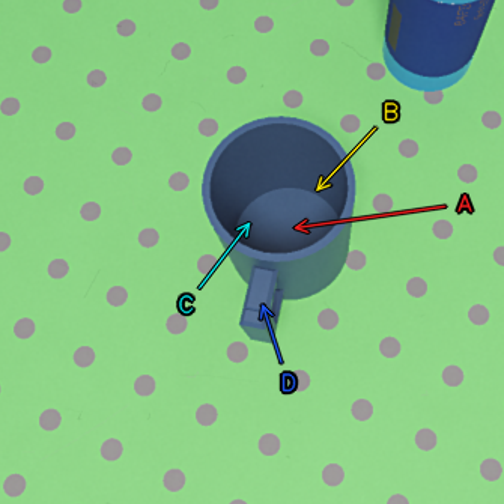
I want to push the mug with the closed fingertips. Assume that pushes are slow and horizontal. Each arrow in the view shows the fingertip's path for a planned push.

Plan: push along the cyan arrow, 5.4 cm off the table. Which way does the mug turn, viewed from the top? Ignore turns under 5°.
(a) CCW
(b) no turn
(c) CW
c

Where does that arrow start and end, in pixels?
From (199, 288) to (248, 223)
